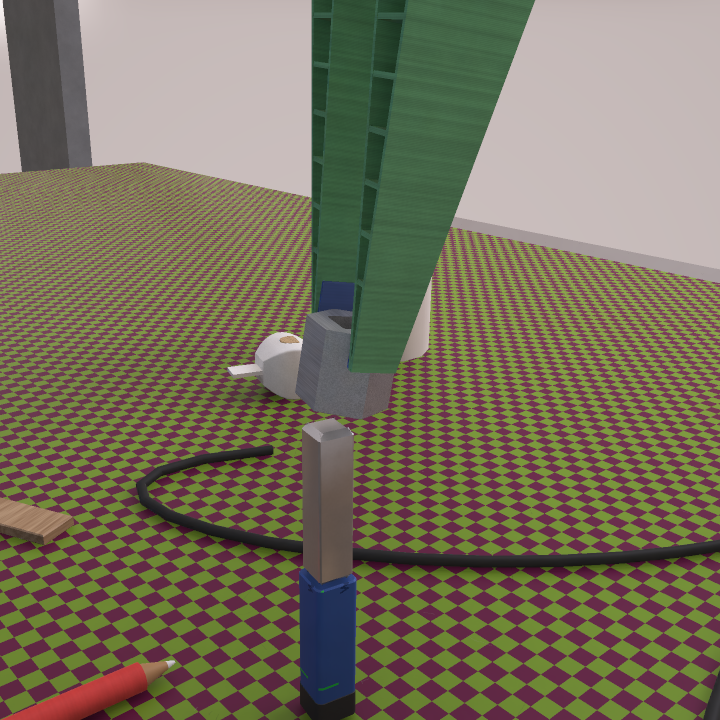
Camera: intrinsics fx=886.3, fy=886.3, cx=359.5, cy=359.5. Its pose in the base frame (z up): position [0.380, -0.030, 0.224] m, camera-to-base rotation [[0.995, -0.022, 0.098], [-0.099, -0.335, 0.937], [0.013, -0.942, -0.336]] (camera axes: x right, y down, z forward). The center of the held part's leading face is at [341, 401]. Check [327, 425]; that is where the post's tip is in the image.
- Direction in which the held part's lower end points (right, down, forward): [-0.16, 0.94, 0.30]
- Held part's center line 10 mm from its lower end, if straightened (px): [341, 371]
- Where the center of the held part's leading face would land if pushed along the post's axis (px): [341, 422]

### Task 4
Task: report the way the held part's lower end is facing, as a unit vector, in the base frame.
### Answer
[-0.15, -0.02, -0.99]

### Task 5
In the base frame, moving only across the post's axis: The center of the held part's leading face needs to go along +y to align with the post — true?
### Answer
No

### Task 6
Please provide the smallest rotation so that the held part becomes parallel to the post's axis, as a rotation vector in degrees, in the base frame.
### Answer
[1, -9, 0]

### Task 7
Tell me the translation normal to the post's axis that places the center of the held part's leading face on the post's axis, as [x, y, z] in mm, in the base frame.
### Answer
[-4.4, -2.2, 0.0]

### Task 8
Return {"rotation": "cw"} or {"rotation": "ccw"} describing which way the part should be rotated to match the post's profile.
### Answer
{"rotation": "ccw"}

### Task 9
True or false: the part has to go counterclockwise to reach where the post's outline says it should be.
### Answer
True.

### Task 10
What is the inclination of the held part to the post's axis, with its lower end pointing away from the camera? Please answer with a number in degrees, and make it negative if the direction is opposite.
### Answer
-2

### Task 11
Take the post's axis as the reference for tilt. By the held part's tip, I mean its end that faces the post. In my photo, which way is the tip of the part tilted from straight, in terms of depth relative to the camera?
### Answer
Toward the camera

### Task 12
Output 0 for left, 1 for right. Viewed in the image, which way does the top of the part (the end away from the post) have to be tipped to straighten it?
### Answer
0

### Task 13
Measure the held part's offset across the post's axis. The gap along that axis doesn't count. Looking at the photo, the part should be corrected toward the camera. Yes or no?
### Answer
Yes
